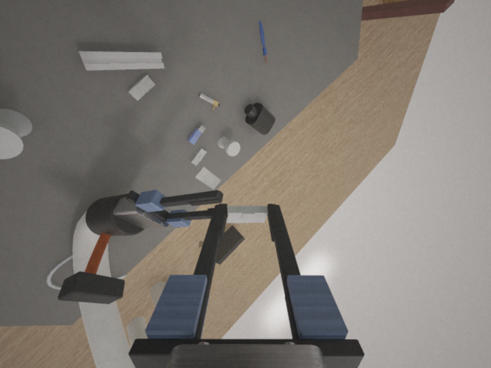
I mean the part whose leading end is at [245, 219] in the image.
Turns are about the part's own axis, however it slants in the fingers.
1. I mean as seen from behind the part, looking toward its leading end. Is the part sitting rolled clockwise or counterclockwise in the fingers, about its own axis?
counterclockwise
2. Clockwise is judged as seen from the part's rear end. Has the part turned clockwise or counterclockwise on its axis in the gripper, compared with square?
counterclockwise
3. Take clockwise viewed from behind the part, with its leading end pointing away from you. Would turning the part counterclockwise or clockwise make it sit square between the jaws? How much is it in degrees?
clockwise, 8.4°
